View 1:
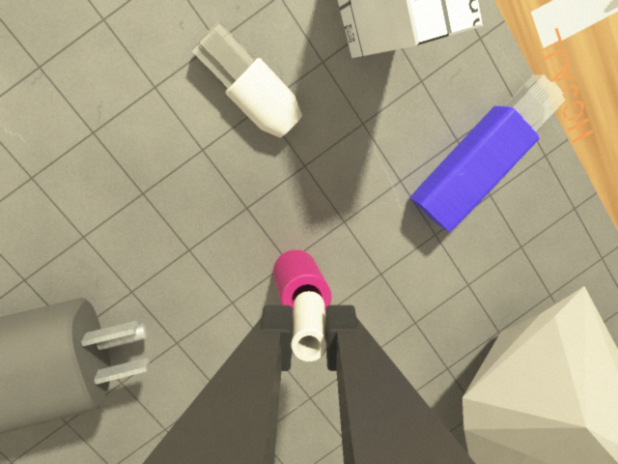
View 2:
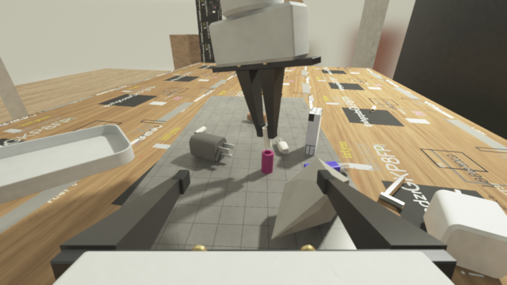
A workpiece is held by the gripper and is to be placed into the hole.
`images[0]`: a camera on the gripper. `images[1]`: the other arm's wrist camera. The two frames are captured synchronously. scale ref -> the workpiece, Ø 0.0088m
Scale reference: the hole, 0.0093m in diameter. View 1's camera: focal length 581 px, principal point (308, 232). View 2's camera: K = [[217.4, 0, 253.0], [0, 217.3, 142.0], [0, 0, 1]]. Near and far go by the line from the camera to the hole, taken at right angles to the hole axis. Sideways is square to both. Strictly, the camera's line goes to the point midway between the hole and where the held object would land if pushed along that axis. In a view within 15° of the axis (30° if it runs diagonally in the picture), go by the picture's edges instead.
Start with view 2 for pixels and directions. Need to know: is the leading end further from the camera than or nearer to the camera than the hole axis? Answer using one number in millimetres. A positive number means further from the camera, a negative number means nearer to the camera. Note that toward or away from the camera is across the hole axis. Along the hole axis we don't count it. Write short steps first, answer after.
View 2: leading end at (268, 146), hole at (267, 152)
View 1: leading end at (309, 306), hole at (306, 298)
Let g be the gap along the axis, d the offset away from view 2's camera, and s the offset to the right in view 2
s ≈ -0.1 mm
In view 2 it looks 7.5 mm out along the axis: 0.87 g + 0.5 d = 7.5
In view 1 it looks 2.1 mm out along the axis: 0.38 g - 0.91 d - 0.18 s = 2.1
Solving: g = 8.0 mm, d = 1.1 mm
=> 1.1
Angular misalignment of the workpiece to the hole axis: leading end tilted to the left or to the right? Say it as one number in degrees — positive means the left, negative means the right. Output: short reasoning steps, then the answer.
Leading end at (268, 146)
20 mm back along its center line: (266, 131)
If it were straight, that would be at (268, 131)
The difference has a component of 2.3 px to the left
At about 0.84 px/mm, that's 2.3 / 0.84 = 2.7 mm
Its rear end leans asin(2.7 / 20) = 8° that way, so its leading end points to the right
=> -8
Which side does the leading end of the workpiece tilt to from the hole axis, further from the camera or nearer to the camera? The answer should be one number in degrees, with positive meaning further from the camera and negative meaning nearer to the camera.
-4
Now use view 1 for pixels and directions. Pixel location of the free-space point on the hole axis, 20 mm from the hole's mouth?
(318, 325)
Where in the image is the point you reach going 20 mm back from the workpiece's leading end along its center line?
(309, 337)
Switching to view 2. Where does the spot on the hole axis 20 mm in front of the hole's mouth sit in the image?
(268, 138)
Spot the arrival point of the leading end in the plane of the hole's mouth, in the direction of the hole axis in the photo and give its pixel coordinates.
(267, 152)
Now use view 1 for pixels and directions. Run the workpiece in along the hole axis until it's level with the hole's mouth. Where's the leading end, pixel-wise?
(304, 296)
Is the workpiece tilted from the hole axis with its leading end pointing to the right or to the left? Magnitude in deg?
Right, 9°
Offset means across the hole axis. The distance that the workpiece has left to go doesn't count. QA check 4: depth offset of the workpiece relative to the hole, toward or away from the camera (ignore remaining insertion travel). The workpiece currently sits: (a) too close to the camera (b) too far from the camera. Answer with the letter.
a
